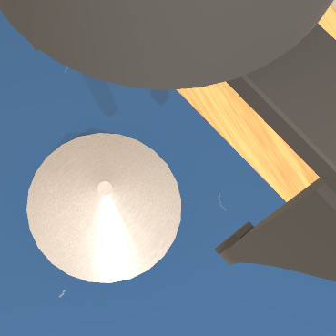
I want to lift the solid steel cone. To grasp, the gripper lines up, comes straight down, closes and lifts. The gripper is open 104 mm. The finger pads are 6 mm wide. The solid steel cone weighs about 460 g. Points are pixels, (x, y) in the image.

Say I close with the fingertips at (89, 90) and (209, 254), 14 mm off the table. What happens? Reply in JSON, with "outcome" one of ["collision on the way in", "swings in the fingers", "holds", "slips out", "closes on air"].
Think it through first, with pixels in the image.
Way in: clear.
The fingers overlap it by 1 mm from their tips.
They meet a corner or a slope.
That's too steep for friction to hold.
Answer: {"outcome": "slips out"}
